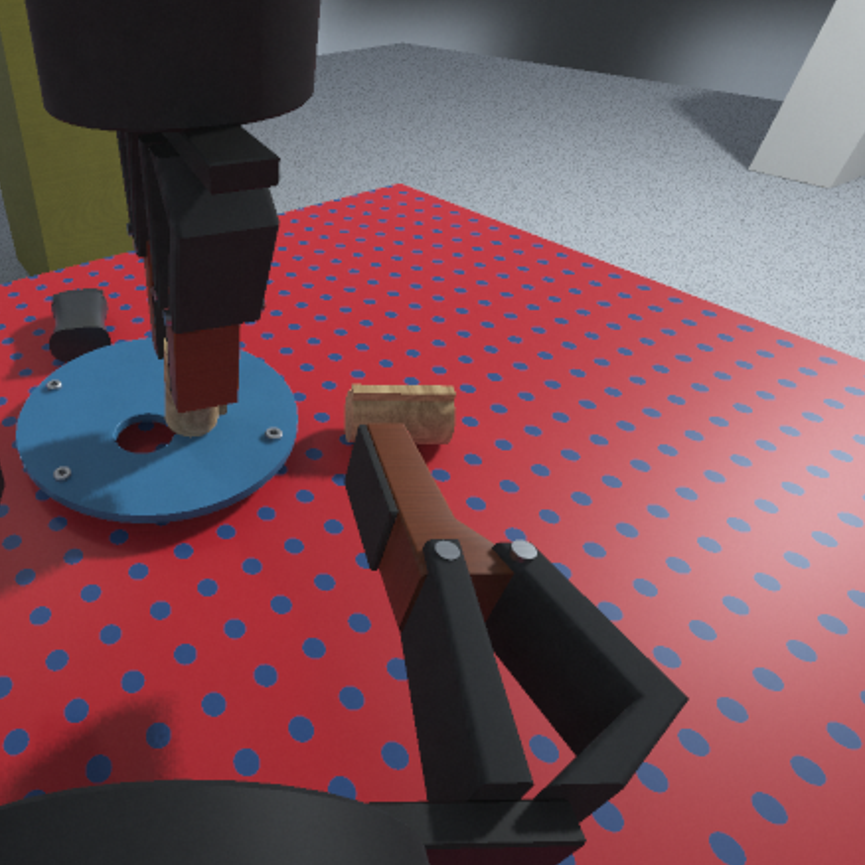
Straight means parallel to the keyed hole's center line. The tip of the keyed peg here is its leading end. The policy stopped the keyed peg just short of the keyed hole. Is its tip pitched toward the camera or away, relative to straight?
Its tip is pitched away from the camera.

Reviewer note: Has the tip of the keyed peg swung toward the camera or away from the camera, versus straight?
The tip has swung 9° away from the camera.

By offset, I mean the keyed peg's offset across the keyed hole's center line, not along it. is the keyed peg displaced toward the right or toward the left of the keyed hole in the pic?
toward the right

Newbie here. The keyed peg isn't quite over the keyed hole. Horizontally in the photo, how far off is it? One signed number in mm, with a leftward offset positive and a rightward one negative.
-18.7 mm

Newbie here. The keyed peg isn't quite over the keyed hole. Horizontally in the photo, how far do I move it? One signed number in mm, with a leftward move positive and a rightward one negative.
+18.7 mm

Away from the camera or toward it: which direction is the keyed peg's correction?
Toward the camera.

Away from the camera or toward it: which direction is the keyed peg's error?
Away from the camera.
